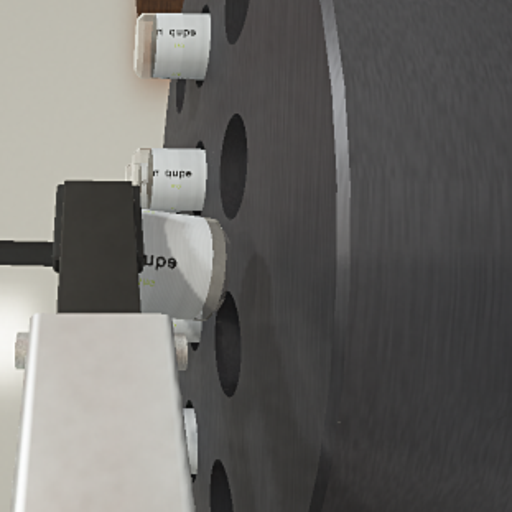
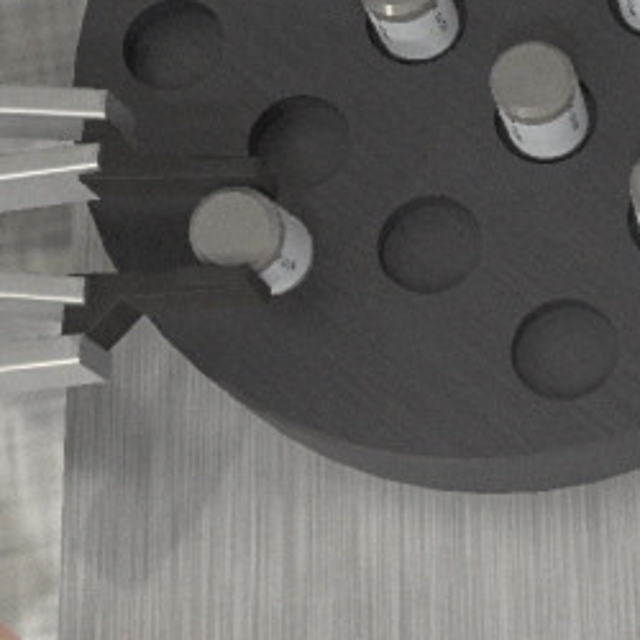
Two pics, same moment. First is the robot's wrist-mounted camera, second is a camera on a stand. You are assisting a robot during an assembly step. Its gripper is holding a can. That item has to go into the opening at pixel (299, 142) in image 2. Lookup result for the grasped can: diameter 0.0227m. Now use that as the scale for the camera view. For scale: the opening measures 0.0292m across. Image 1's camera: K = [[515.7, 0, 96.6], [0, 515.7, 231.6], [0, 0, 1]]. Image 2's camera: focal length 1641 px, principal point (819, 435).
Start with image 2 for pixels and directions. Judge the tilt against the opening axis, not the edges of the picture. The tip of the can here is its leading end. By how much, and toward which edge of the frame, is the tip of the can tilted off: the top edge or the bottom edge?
10° toward the top edge
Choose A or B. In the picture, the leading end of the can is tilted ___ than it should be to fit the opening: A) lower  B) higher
B
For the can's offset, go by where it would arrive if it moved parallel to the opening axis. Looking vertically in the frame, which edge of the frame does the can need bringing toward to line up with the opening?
The top edge
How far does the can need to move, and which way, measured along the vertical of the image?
37.6 mm toward the top
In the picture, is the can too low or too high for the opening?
It's too low in the picture.
